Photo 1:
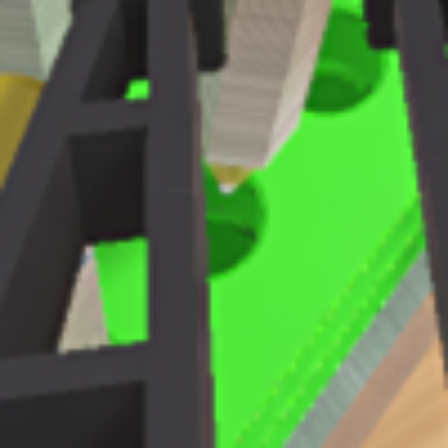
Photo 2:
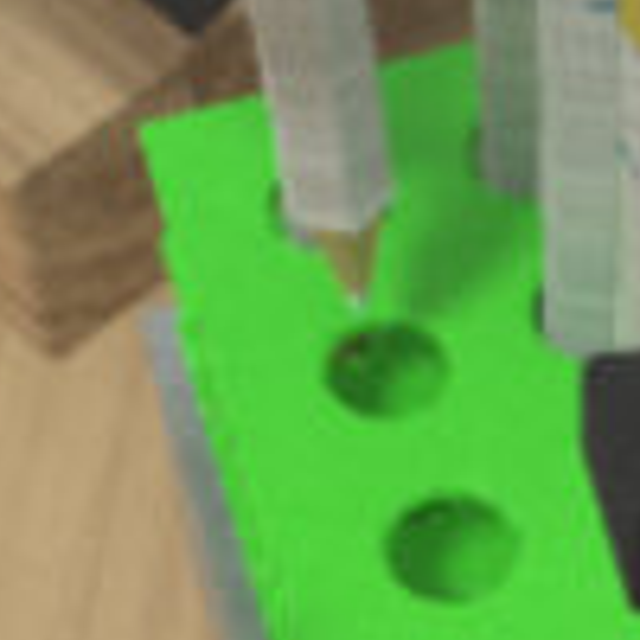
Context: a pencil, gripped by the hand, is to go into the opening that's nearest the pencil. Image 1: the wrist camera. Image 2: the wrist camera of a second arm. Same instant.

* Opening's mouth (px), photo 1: (202, 216)
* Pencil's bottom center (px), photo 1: (226, 187)
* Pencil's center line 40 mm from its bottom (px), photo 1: (263, 18)
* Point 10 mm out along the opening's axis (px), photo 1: (201, 183)
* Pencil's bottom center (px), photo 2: (361, 310)
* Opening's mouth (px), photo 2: (388, 362)
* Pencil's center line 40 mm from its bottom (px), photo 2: (309, 18)
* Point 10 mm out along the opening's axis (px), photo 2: (381, 295)
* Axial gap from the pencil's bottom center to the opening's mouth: 10 mm
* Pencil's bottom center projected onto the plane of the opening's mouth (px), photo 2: (368, 377)
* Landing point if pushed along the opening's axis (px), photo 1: (226, 221)
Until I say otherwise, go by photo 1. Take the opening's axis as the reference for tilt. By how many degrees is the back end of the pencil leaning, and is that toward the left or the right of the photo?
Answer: 4°, toward the right.
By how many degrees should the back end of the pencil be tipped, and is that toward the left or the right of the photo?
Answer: 4°, toward the left.
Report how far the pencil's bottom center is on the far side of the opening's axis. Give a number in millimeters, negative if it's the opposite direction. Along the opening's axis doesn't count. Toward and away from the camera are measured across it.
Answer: -1
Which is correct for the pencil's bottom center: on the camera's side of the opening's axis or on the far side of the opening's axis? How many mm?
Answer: Camera's side, 1 mm
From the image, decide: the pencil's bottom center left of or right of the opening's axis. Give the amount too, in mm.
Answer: Right, 2 mm
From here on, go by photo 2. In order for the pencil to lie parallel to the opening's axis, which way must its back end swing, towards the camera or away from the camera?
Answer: Away
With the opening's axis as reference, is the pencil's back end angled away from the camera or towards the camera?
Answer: Towards
